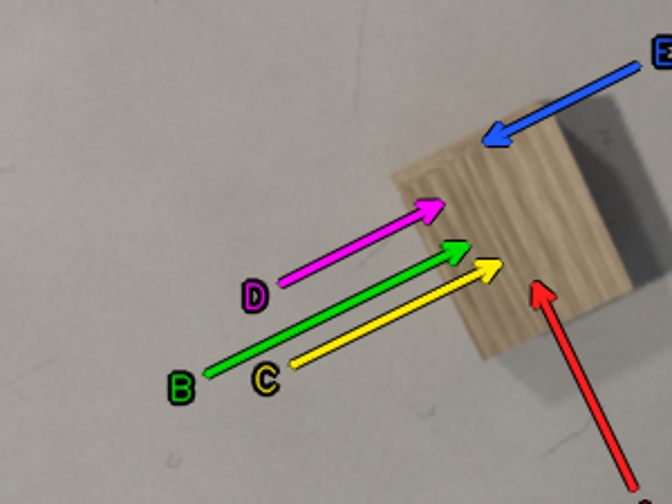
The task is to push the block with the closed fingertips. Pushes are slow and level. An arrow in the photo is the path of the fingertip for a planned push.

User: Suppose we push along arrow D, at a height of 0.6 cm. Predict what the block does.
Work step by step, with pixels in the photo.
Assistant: The push goes from (281, 283) to (439, 204).
In the photo, it goes mostly right.
The center of mass is at (509, 230).
The push's line passes above the center of mass.
Pushing right, above the center of mass, turns it clockwise.
Answer: It slides, and turns clockwise by about 25° (seen from above).
